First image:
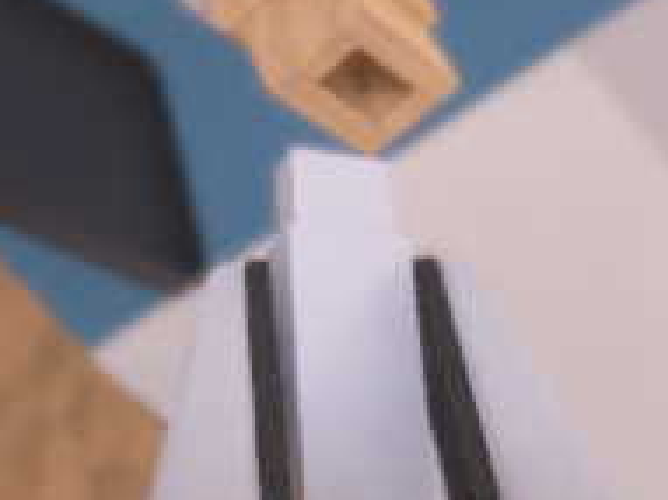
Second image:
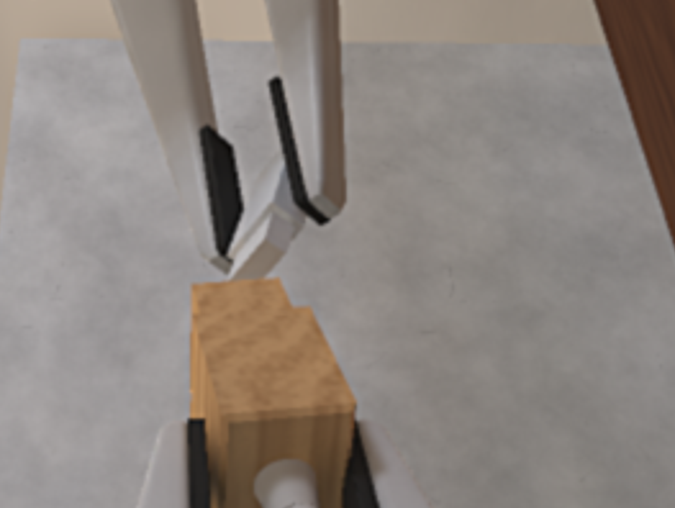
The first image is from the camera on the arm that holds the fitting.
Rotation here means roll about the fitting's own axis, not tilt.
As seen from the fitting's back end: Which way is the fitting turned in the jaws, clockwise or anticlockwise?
Clockwise

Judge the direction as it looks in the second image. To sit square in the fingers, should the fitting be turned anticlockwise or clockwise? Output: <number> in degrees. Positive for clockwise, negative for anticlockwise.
+18.1
